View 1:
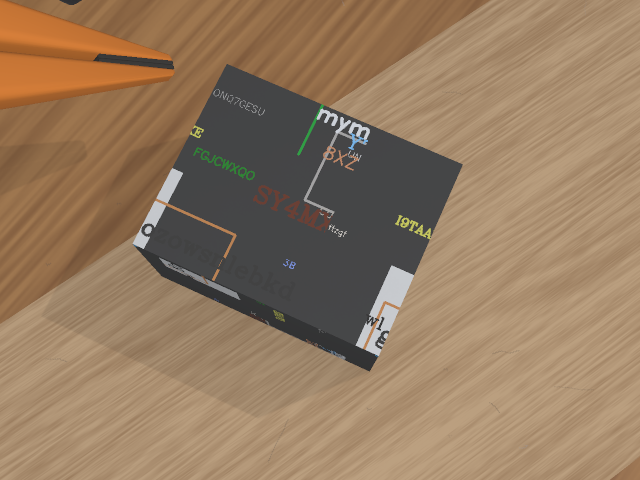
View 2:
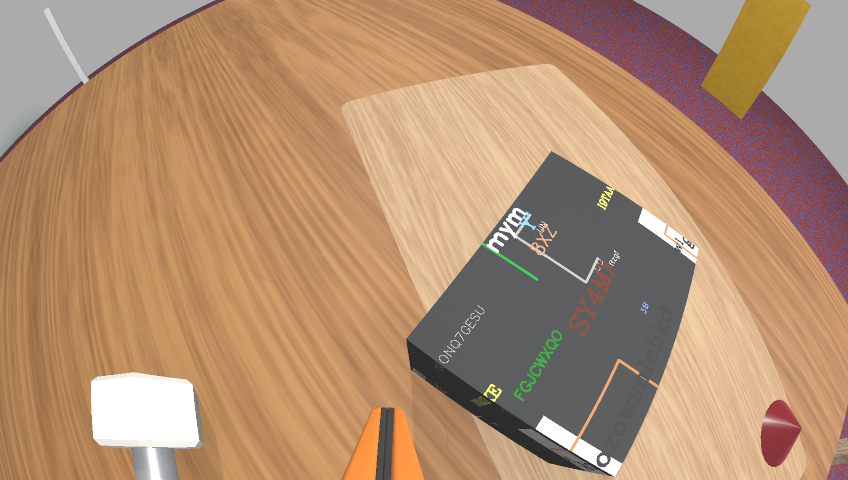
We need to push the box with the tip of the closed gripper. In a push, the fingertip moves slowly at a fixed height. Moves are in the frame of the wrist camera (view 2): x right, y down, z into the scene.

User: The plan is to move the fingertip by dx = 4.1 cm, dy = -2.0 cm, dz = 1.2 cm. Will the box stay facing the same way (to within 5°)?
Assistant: Yes.
